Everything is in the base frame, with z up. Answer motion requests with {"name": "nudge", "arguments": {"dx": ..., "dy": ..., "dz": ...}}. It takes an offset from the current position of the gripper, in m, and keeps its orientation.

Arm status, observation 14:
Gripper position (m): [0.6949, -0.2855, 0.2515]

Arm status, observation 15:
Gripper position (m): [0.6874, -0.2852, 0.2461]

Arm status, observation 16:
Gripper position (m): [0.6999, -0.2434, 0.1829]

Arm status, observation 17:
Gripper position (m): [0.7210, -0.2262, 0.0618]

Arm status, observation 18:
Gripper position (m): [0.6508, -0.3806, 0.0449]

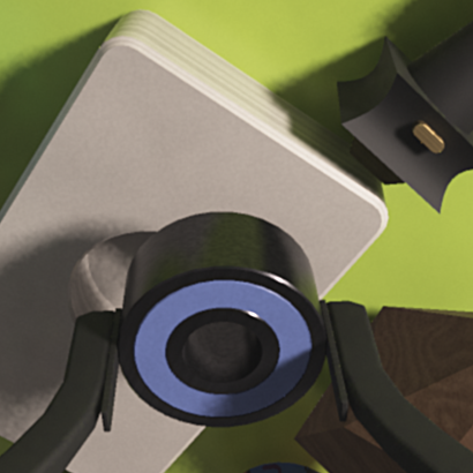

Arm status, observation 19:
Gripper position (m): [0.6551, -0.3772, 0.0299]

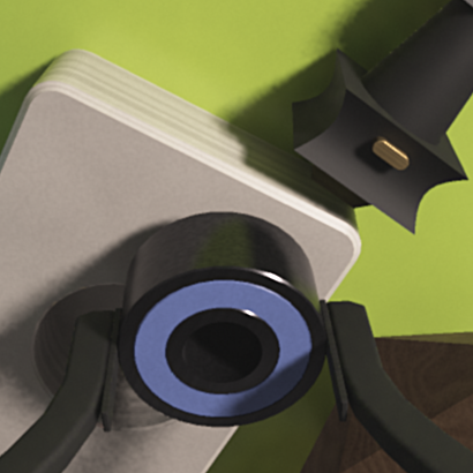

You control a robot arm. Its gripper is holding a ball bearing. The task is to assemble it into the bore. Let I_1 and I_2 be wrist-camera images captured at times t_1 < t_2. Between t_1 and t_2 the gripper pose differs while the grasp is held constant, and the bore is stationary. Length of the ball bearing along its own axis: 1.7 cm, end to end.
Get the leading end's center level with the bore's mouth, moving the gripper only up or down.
{"name": "nudge", "arguments": {"dx": 0.0000, "dy": 0.0000, "dz": -0.0037}}

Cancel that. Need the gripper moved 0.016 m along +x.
{"name": "nudge", "arguments": {"dx": 0.0160, "dy": 0.0000, "dz": 0.0000}}

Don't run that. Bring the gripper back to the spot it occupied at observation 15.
{"name": "nudge", "arguments": {"dx": 0.0323, "dy": 0.0920, "dz": 0.2162}}
